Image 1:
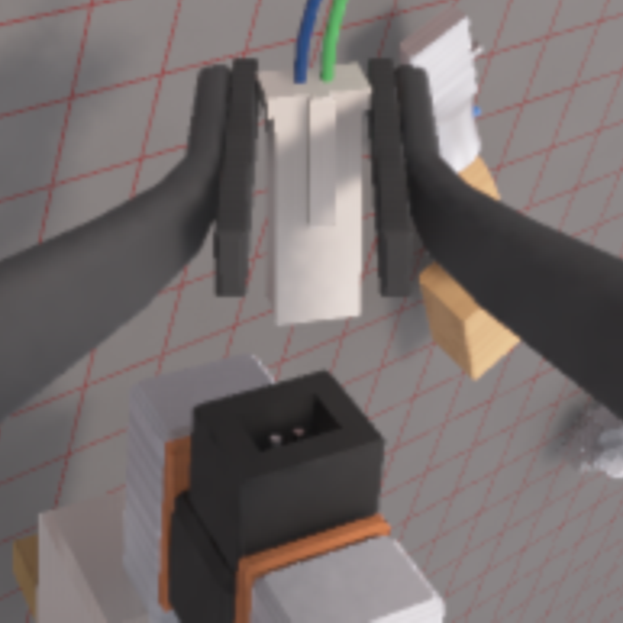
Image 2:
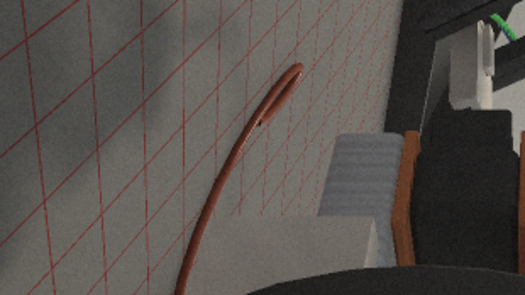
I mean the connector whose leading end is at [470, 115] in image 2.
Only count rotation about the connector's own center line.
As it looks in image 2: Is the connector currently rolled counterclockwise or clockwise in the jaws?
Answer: Clockwise
